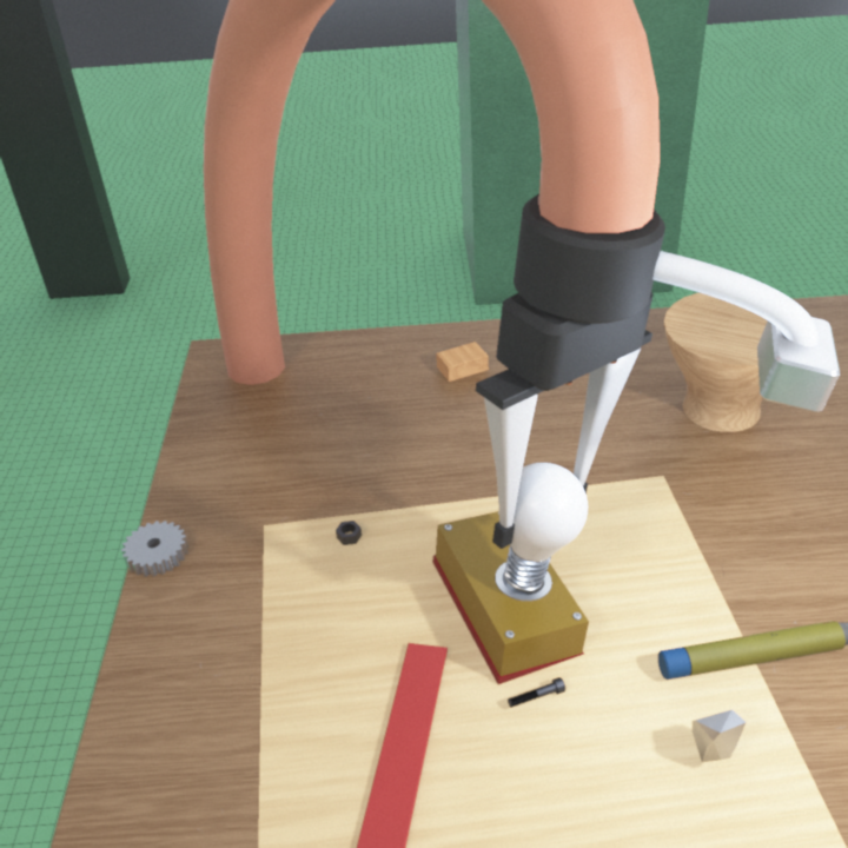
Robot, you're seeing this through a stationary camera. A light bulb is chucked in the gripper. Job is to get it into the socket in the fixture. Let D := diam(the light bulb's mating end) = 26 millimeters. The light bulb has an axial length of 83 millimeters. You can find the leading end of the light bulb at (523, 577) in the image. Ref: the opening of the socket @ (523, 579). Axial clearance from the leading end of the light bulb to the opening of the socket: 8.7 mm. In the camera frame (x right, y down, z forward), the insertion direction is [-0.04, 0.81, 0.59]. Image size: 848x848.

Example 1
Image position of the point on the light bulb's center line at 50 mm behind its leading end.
(540, 516)
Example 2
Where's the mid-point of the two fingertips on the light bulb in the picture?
(539, 521)
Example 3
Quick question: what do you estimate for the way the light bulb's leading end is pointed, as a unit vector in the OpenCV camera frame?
[-0.14, 0.81, 0.57]
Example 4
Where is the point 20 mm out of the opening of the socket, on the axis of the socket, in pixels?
(527, 556)
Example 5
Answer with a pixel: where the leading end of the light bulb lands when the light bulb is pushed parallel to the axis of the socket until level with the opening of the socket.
(522, 586)
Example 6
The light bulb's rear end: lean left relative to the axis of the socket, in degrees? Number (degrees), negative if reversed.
-5
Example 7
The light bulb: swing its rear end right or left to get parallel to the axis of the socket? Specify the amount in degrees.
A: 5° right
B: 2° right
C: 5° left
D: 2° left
C
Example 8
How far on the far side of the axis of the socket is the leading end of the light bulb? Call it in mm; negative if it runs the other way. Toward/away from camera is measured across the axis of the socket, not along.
-7
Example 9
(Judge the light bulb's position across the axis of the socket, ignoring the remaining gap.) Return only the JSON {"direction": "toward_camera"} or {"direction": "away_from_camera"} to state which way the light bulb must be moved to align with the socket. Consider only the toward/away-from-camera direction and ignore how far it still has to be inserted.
{"direction": "away_from_camera"}
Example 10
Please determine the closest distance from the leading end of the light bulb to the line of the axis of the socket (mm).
7 mm
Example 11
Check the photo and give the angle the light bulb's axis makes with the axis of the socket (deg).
5°
